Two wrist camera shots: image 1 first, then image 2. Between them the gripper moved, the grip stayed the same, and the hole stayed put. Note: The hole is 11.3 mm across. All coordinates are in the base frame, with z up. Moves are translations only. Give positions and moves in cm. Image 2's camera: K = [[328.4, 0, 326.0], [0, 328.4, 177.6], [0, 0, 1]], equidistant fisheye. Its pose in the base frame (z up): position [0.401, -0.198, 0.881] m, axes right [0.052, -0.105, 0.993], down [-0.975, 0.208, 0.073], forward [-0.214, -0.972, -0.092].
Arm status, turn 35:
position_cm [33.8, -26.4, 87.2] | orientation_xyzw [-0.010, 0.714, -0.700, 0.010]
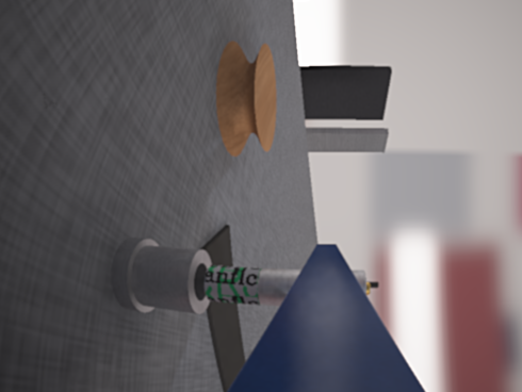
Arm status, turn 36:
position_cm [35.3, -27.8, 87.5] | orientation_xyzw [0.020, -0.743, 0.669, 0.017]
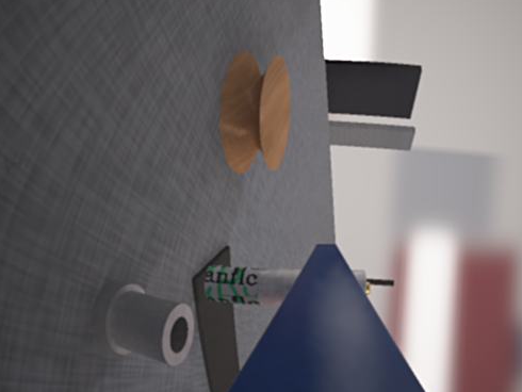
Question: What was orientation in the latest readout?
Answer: [0.020, -0.743, 0.669, 0.017]
